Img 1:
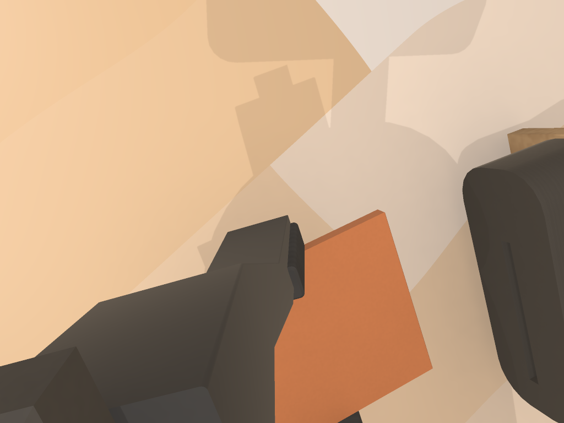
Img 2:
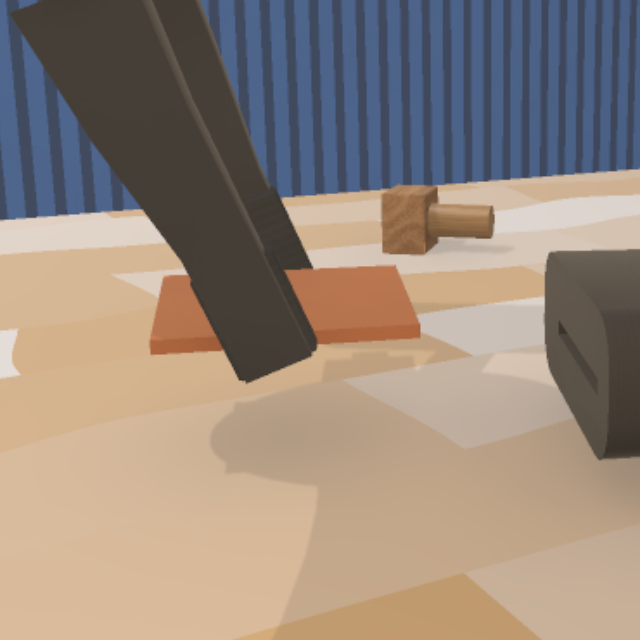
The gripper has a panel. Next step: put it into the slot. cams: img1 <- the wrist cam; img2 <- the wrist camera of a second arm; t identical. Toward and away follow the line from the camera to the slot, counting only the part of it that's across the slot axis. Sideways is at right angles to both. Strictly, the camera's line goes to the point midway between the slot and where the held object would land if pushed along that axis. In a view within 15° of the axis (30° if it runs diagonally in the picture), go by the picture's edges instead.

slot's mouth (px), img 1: [520, 314]
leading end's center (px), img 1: [406, 292]
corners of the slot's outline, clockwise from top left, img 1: [500, 240], [509, 243], [538, 384], [529, 379]
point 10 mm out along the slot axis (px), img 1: [491, 327]
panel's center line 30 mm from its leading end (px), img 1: [298, 349]
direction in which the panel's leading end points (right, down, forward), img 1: [0.89, -0.41, 0.21]
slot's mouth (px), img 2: [576, 354]
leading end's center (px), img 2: [407, 298]
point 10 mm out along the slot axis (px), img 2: [531, 356]
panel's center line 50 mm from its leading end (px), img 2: [181, 311]
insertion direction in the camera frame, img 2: [0.98, -0.03, 0.20]
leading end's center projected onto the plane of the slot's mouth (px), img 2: [557, 294]
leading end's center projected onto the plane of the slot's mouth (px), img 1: [524, 240]

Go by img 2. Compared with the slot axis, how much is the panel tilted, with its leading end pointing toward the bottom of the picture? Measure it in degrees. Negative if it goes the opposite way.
-1

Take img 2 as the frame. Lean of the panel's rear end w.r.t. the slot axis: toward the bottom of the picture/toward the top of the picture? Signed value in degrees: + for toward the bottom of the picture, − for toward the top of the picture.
1

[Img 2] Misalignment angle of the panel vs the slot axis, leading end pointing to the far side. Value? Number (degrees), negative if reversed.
4

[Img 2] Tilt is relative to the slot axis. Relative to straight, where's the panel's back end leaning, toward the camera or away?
It's leaning toward the camera.

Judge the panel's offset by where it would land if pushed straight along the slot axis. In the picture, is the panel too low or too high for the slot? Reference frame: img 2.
It's too high in the picture.

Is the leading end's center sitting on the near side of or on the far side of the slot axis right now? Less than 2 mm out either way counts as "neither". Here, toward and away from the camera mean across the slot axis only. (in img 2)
far side

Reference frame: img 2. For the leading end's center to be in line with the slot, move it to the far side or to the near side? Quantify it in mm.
near side, 21.5 mm

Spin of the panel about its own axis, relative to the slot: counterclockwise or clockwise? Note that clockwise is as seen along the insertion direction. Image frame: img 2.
clockwise

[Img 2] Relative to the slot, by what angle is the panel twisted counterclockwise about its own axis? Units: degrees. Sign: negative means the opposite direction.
-4

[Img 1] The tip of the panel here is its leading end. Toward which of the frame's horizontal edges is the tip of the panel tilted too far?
Toward the top edge

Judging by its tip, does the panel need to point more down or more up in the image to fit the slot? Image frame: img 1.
down
